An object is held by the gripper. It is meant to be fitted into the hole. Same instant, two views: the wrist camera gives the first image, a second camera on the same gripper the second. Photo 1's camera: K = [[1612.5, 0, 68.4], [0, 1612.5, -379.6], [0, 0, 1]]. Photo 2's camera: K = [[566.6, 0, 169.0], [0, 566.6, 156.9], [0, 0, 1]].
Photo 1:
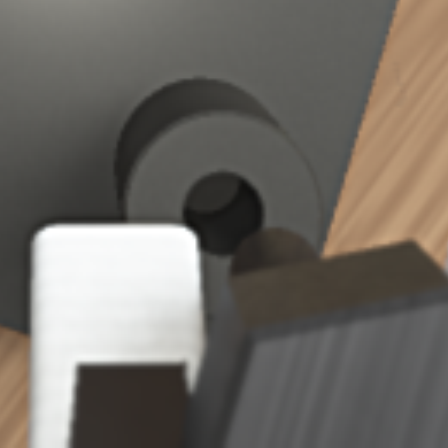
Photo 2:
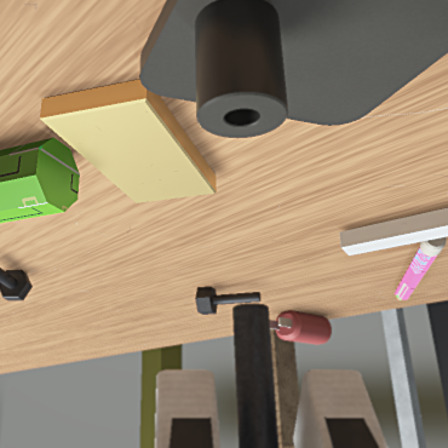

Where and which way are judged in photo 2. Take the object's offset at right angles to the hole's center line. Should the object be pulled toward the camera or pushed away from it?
pulled
